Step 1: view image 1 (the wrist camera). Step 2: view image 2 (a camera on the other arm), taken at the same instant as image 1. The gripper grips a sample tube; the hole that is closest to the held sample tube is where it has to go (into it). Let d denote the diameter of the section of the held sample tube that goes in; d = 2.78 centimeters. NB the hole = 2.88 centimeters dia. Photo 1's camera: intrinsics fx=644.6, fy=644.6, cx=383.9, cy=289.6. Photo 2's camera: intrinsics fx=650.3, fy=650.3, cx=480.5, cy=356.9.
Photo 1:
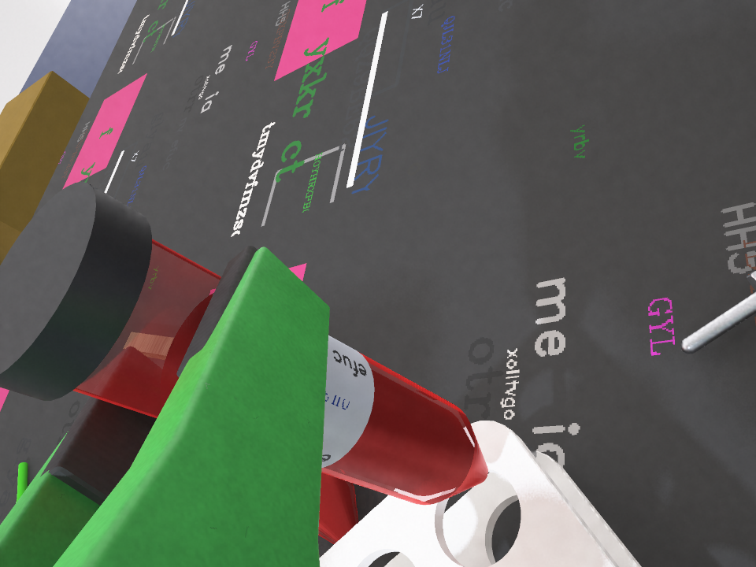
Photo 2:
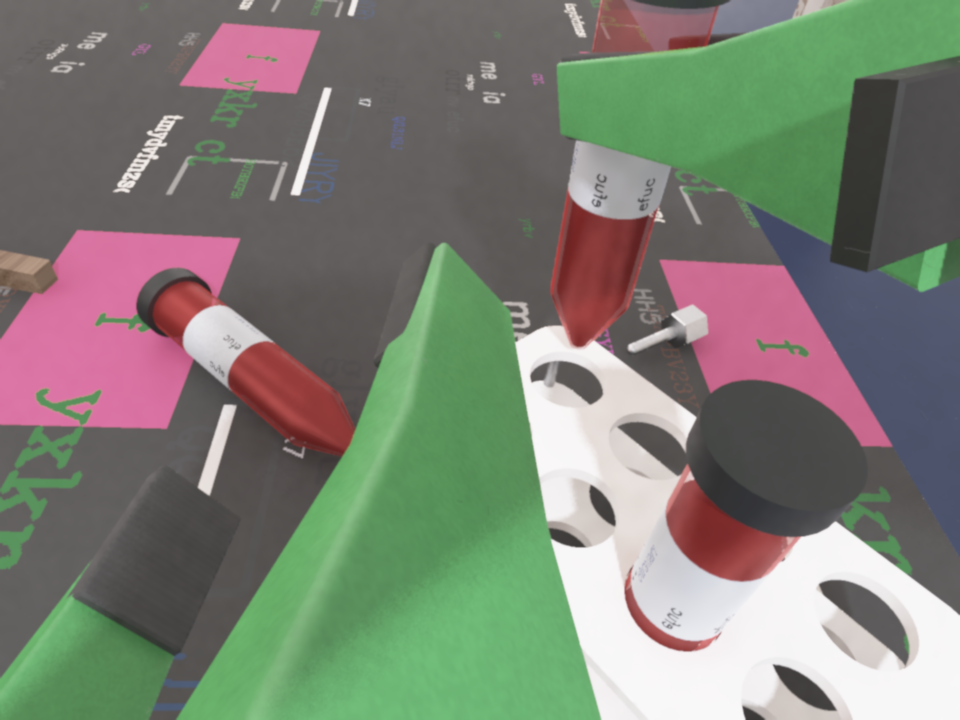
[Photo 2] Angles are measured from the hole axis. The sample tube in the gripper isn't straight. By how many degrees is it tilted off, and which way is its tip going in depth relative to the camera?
3°, tip away from the camera
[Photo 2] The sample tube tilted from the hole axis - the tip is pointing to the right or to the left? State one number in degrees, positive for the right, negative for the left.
+1
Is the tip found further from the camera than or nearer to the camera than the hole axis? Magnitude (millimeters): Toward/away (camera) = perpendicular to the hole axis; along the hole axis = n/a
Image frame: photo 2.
Further, 11.6 mm
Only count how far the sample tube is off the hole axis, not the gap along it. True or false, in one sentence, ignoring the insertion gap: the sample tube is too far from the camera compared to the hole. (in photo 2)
True, it is too far from the camera.
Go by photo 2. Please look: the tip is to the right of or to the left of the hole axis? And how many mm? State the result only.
Right, 0.4 mm
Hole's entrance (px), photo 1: x=476, y=516
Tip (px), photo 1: x=477, y=472
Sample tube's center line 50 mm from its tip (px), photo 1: x=370, y=425
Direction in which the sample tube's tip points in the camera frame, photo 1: [0.61, 0.41, 0.67]
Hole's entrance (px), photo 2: x=567, y=378
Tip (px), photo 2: x=578, y=343
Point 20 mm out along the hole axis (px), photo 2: x=578, y=339
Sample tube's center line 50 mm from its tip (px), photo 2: x=604, y=234
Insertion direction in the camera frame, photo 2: [-0.09, 0.71, 0.70]
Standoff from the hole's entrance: 7.9 mm
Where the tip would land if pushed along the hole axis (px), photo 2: x=574, y=358
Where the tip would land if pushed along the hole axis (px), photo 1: x=490, y=479
